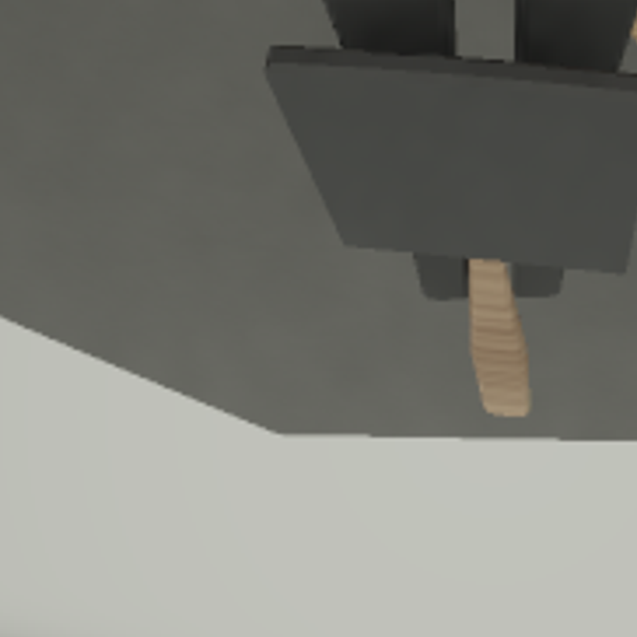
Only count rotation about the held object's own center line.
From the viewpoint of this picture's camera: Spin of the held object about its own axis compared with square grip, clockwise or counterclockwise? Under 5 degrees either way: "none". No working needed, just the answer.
clockwise
